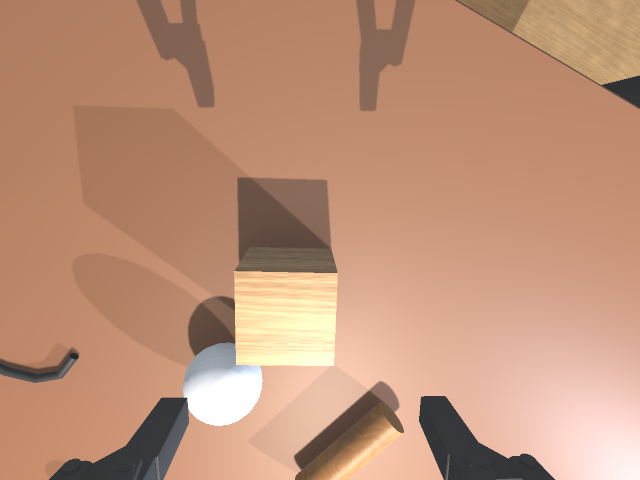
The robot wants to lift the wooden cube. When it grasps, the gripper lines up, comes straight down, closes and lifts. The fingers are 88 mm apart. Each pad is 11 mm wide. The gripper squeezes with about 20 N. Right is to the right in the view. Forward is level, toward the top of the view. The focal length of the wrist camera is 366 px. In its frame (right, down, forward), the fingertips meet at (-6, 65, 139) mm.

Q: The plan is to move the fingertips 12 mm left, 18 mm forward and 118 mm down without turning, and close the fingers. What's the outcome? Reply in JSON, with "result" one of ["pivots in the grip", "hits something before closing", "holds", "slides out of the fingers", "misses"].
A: {"result": "holds"}

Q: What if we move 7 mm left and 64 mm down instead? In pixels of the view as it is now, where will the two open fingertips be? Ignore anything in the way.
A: (212, 332) and (372, 332)

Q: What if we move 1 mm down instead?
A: (189, 407) and (418, 406)
